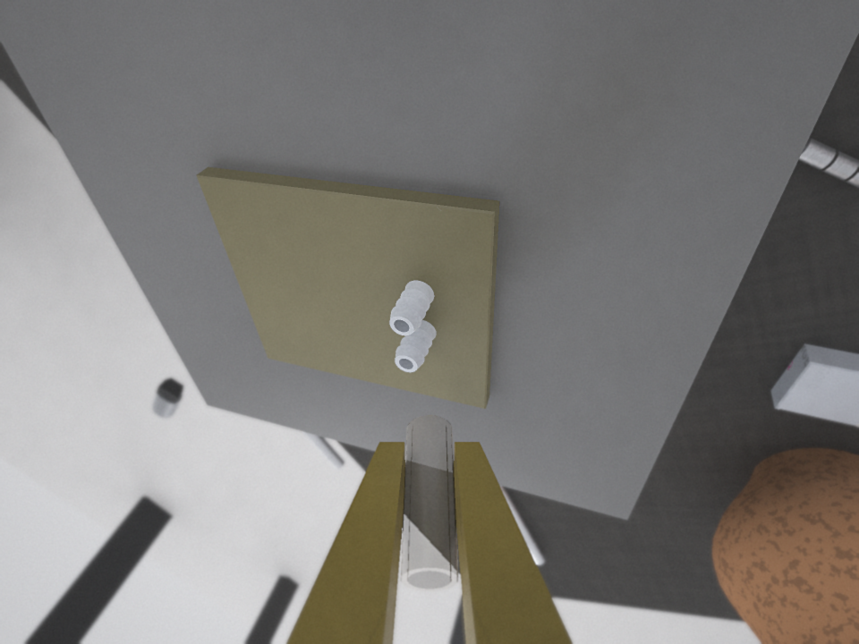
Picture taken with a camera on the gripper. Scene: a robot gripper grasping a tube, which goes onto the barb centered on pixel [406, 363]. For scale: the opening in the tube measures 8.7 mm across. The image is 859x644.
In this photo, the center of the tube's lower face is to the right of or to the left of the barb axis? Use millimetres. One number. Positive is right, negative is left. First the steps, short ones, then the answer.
Leading end at (429, 428), barb at (406, 363)
Gap along the axis ≈ 14.3 mm
Pushed straight on, it lands at (446, 386)
Its miss has a component of 45.9 px right
Scale that way ≈ 3.69 px/mm
Offset = 45.9 / 3.69 = 12.4 mm
Final answer: 12.4
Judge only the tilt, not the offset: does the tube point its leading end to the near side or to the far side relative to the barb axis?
Far side
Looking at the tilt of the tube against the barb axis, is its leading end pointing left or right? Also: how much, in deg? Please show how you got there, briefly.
Leading end at (429, 428)
30 mm back along its center line: (429, 547)
If it were straight, that would be at (384, 542)
The difference has a component of 42.7 px right
At about 4.82 px/mm, that's 42.7 / 4.82 = 8.9 mm
Its back end leans asin(8.9 / 30) = 17° that way, so its leading end points left
Final answer: Left, 17°
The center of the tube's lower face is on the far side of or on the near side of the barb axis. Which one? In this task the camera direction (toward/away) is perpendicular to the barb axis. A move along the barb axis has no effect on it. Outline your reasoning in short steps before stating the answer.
Leading end at (429, 428), barb at (406, 363)
Gap along the axis ≈ 14.3 mm
Pushed straight on, it lands at (446, 386)
Its miss has a component of 4.4 px to the far side
Scale that way ≈ 2.27 px/mm
Offset = 4.4 / 2.27 = 1.9 mm
Final answer: Far side
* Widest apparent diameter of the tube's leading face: 45 px
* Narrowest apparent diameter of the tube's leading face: 28 px
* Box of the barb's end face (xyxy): [394, 355, 417, 372]
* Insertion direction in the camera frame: [0.32, -0.65, 0.69]
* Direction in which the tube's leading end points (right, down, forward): [0.00, -0.66, 0.75]
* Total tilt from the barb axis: 19°
